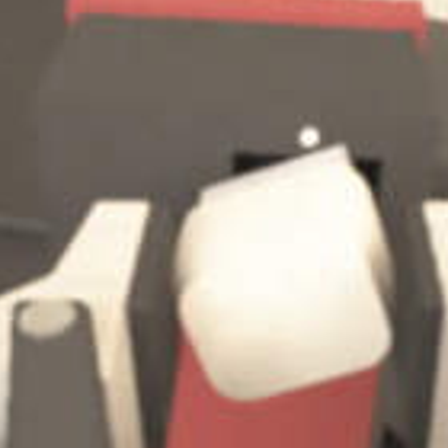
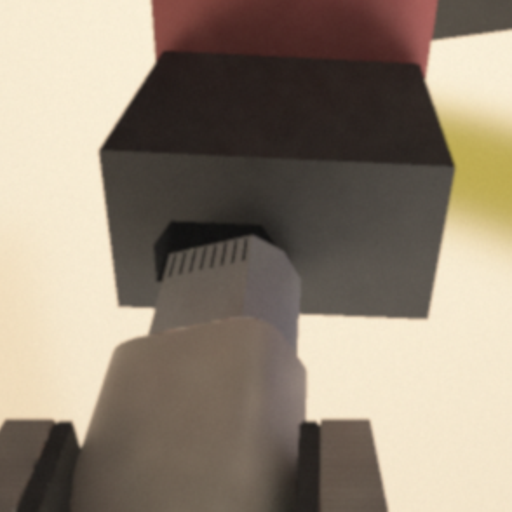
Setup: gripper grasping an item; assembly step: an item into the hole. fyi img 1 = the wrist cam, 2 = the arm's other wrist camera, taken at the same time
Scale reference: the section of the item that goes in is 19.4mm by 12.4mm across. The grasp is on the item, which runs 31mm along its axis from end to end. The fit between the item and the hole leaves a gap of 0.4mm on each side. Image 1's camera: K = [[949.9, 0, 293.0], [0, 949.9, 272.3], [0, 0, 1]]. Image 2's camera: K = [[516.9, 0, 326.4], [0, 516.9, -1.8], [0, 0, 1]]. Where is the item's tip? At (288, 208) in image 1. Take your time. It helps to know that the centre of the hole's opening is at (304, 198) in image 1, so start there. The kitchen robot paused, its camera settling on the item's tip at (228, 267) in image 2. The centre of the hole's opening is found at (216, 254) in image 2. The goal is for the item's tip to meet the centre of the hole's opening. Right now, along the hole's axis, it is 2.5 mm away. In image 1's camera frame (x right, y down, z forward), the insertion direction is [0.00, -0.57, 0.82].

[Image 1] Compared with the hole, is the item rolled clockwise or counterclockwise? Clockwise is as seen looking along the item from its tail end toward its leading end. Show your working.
Across its leading end, its midline runs from (220, 229) to (356, 186)
Matched to the hole, that would run from (216, 204) to (359, 212)
So it's rolled about 22° counterclockwise
So: counterclockwise
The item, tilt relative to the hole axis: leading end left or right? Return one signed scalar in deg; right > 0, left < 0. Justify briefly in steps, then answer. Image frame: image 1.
Leading end at (288, 208)
30 mm back along its center line: (285, 317)
If it were straight, that would be at (287, 351)
The difference has a component of 0.7 px left
At about 9.3 px/mm, that's 0.7 / 9.3 = 0.1 mm
Its tail end leans asin(0.1 / 30) = 0° that way
So: 0
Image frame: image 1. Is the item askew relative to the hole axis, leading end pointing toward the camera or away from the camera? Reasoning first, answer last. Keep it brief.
If it were straight, the item would be seen about 31° from end-on
It's seen about 23° from end-on
Its tail end leans 31 - 23 = 8° toward the camera, so its leading end points away from the camera
So: away
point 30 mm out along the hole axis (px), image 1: (307, 336)
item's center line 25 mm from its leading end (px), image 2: (192, 476)
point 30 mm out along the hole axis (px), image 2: (160, 487)
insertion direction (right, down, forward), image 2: [0.00, -0.36, 0.93]
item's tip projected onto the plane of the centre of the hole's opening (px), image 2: (231, 254)
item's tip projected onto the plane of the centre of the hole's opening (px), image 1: (288, 198)
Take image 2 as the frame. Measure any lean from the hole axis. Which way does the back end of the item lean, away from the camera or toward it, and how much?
Away from the camera, 8 degrees.
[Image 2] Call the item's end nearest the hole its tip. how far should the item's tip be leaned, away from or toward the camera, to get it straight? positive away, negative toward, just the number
+8°
